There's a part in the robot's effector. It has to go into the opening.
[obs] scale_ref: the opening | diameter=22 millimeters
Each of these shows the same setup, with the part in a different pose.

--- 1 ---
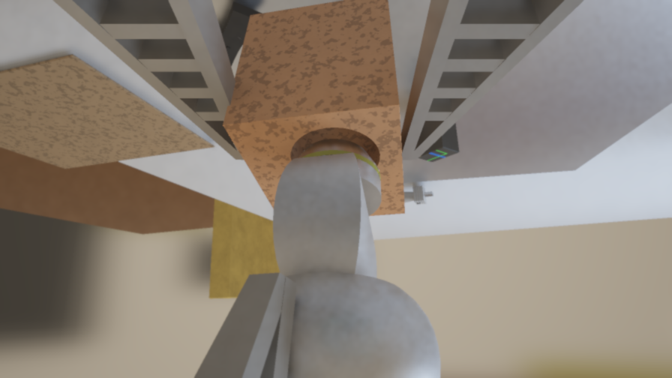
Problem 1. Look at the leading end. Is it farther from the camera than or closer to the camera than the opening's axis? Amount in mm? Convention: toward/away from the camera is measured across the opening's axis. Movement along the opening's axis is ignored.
0 mm

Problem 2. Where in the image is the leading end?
(334, 161)

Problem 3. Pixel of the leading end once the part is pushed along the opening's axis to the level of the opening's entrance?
(334, 158)

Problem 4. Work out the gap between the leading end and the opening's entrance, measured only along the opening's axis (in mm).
1

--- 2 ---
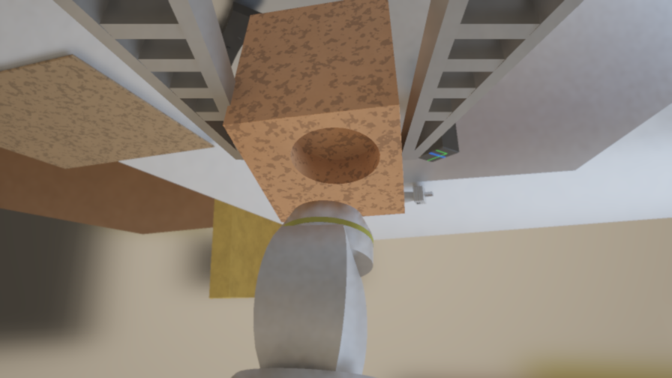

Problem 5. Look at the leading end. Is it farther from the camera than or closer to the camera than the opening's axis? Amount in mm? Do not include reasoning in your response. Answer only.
5 mm farther

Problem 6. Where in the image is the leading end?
(327, 218)

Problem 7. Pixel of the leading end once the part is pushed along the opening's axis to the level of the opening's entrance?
(329, 170)

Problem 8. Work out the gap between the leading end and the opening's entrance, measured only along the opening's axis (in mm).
14

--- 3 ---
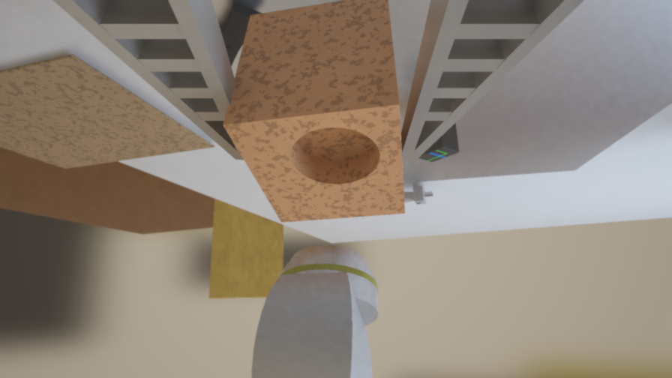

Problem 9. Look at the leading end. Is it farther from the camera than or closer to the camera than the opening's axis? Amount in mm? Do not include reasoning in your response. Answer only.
7 mm farther

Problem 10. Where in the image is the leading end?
(328, 263)

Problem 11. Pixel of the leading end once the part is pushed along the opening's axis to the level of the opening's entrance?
(331, 175)

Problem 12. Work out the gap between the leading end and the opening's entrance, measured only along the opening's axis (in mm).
25

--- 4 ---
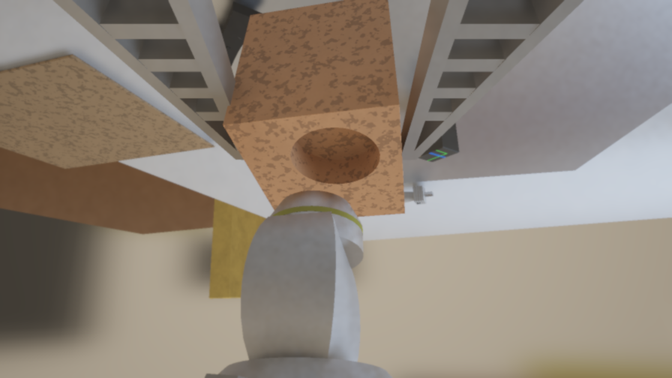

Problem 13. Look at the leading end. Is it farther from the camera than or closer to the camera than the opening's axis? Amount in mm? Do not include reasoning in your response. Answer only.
3 mm farther

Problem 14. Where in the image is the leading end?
(315, 210)

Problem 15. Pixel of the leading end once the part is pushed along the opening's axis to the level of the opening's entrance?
(318, 164)

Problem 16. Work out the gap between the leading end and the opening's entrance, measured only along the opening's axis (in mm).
14

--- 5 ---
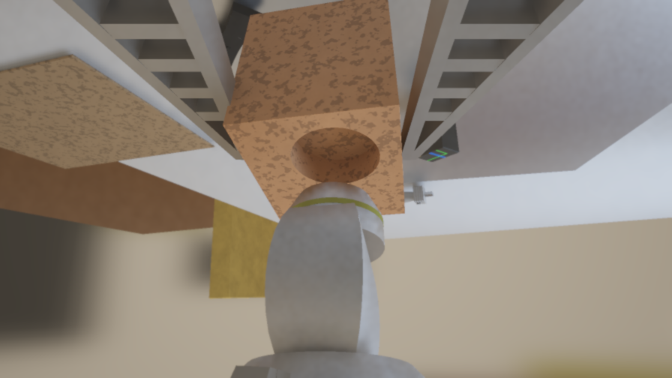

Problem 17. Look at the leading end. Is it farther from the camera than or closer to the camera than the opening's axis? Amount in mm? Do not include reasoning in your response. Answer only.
0 mm

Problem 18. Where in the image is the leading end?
(334, 203)

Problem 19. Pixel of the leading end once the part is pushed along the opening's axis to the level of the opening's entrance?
(335, 158)

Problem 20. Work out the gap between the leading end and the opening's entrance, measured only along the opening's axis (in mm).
13

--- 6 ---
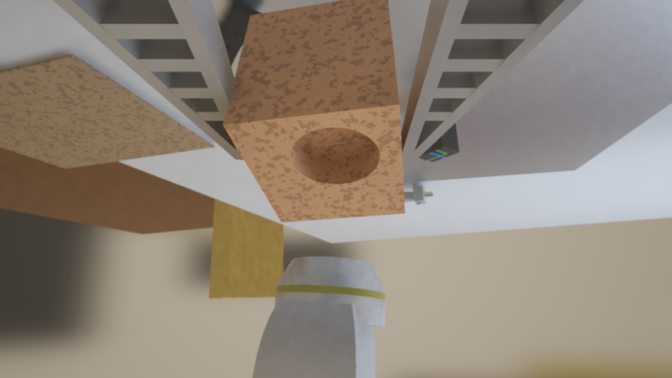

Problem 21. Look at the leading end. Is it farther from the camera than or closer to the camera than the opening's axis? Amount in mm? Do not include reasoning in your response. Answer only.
0 mm

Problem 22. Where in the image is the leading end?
(332, 263)

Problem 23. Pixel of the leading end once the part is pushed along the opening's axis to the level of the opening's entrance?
(335, 158)

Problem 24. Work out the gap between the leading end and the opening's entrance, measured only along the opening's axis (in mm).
28

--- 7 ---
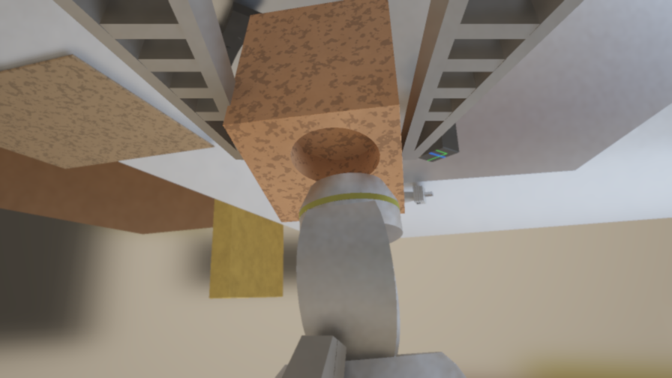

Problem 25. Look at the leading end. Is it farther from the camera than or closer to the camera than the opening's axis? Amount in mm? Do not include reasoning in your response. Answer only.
3 mm closer

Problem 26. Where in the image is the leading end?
(346, 189)

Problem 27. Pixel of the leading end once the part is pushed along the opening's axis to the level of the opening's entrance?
(346, 150)

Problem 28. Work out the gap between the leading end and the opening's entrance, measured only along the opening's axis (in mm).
11

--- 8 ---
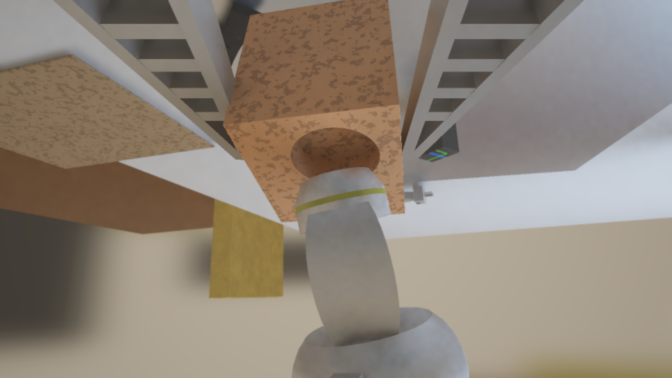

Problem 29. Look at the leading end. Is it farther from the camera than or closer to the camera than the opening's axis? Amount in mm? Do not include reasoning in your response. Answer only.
0 mm

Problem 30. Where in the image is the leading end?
(335, 177)

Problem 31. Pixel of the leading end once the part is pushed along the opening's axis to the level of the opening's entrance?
(335, 158)

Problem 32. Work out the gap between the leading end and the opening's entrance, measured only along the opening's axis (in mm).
6
